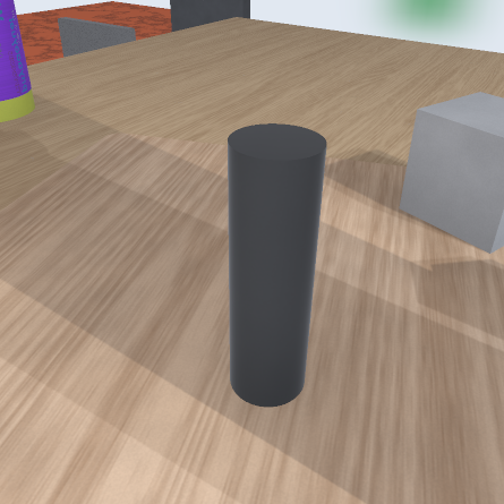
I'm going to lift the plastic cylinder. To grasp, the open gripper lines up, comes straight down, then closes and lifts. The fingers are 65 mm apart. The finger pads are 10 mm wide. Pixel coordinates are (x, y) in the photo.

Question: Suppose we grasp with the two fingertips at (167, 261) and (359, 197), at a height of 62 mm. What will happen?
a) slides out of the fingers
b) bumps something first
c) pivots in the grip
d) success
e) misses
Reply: d
